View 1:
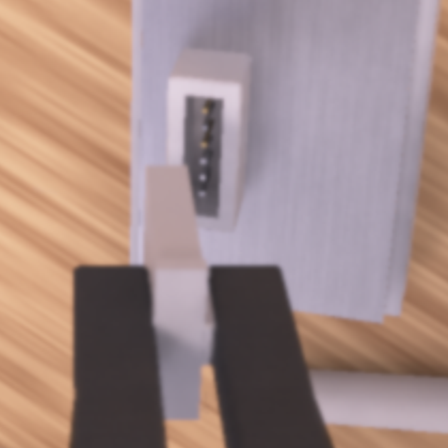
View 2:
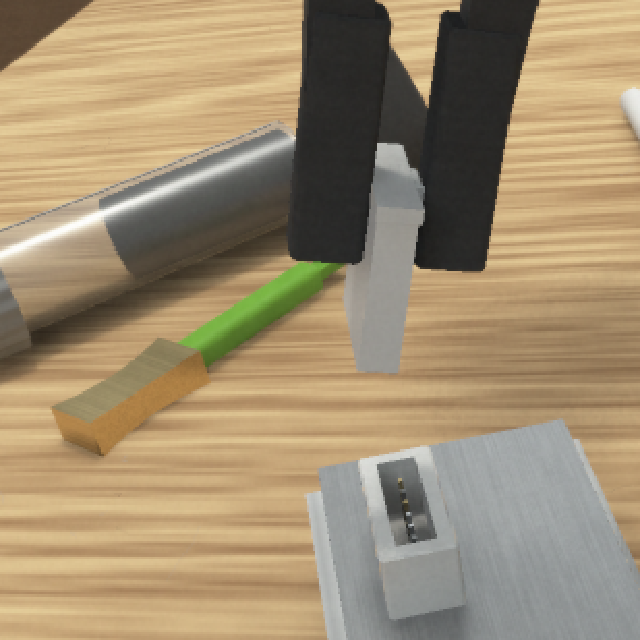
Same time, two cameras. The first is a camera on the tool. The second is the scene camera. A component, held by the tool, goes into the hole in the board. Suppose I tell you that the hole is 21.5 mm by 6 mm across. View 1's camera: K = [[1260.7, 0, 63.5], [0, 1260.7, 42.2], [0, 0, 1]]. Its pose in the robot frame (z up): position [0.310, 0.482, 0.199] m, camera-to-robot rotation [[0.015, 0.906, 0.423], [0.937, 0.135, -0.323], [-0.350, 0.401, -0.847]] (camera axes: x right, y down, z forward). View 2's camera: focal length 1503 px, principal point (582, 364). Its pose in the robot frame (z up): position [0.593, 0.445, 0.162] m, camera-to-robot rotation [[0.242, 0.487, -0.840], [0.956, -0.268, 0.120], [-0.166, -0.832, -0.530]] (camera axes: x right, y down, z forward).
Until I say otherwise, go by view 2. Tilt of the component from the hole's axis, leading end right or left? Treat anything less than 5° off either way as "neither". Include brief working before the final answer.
Leading end at (369, 336)
20 mm back along its center line: (386, 206)
If it were straight, that would be at (346, 207)
The difference has a component of 39.1 px right
At about 7.52 px/mm, that's 39.1 / 7.52 = 5.2 mm
Its rear end leans asin(5.2 / 20) = 15° that way, so its leading end points left
Answer: left

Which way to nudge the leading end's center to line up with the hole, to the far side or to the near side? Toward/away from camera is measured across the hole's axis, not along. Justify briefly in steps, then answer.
View 2: leading end at (369, 336), hole at (405, 499)
View 1: leading end at (163, 230), hole at (202, 157)
Let g be the gap along the axis, d the offset away from view 2's camera, and s the offset to the right in view 2
s ≈ -1.2 mm
In view 2 it looks 23.3 mm out along the axis: 0.82 g + 0.58 d = 23.3
In view 1 it looks 11.1 mm out along the axis: 0.52 g - 0.84 d - 0.17 s = 11.1
Solving: g = 26.1 mm, d = 3.2 mm
Answer: near side
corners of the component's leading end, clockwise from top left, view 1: (145, 164), (186, 164), (180, 293), (141, 293)
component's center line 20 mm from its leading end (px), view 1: (175, 322)
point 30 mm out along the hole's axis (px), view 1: (165, 266)
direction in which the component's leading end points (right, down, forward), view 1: [0.00, -0.43, 0.90]
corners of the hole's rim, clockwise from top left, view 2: (376, 463), (414, 456), (437, 537), (395, 546)
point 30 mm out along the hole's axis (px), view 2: (375, 323)
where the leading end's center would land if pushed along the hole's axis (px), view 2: (395, 488)
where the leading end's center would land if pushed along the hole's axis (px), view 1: (195, 138)
